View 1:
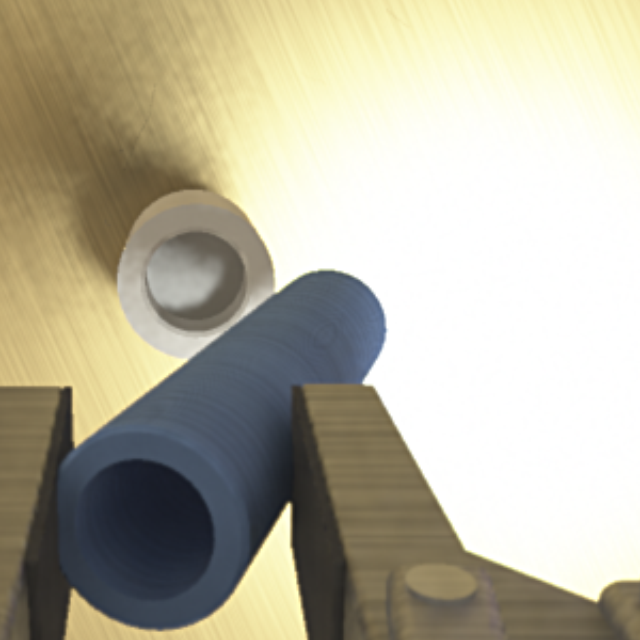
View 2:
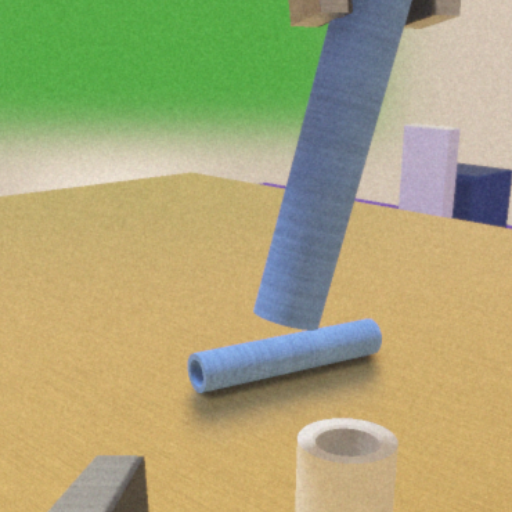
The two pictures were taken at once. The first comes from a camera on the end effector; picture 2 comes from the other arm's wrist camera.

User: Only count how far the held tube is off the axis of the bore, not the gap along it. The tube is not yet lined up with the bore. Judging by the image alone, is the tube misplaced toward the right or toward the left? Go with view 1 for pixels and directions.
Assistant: Toward the right
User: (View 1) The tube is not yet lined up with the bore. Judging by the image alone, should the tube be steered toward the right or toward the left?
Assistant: Toward the left
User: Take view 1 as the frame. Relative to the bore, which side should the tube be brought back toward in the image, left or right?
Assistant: Left
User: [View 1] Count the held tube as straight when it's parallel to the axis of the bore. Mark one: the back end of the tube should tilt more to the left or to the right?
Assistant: right
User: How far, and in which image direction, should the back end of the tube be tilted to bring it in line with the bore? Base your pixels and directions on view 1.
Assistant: 15° to the right
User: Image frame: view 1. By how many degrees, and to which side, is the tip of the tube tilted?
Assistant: 15° to the right
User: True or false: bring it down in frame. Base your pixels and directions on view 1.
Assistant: False
